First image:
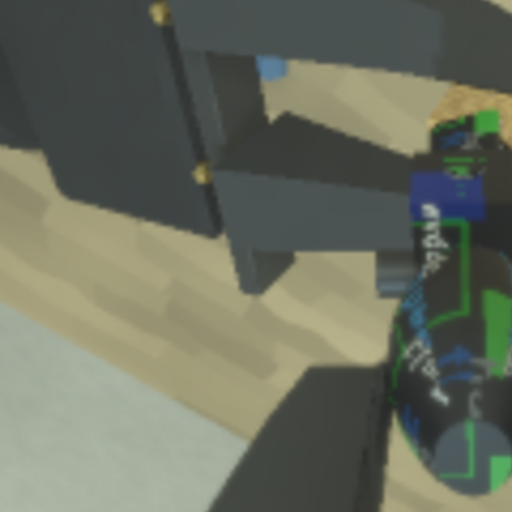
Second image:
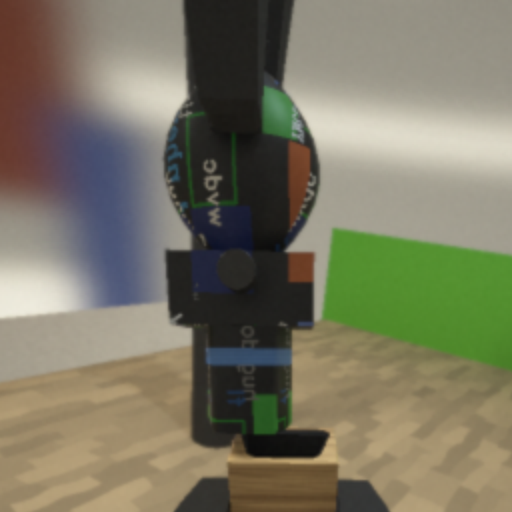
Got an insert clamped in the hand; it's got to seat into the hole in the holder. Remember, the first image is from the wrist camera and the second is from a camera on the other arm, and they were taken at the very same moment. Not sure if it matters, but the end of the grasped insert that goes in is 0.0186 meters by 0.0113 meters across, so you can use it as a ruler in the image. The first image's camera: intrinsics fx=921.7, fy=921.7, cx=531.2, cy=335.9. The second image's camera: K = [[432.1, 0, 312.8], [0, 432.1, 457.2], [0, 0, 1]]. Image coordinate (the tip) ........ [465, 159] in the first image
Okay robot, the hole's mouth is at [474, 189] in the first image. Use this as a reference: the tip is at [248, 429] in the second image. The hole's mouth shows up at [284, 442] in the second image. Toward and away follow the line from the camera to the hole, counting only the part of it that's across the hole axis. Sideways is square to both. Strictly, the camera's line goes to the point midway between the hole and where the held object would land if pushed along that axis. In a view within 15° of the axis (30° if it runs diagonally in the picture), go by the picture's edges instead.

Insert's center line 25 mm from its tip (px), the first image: [468, 249]
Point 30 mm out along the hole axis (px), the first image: [416, 297]
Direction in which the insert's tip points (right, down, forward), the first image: [-0.07, -0.65, 0.75]
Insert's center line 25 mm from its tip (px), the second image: [246, 308]
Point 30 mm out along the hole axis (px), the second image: [283, 303]
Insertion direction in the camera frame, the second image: [-0.03, 0.85, 0.52]
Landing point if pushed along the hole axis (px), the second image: [249, 442]
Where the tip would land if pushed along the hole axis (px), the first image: [472, 149]

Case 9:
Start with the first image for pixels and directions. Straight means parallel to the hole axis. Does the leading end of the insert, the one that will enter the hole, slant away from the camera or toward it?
away

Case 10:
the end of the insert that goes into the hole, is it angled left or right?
left

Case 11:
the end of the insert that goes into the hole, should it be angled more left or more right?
right

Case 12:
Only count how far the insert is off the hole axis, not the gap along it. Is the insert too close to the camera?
Yes.

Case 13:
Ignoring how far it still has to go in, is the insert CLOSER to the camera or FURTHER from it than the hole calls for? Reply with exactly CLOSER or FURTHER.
CLOSER

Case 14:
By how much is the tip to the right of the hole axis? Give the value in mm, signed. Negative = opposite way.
-3.7

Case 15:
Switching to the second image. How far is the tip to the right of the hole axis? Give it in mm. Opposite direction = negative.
-7.8

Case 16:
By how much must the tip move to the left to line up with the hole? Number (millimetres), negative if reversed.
-7.8
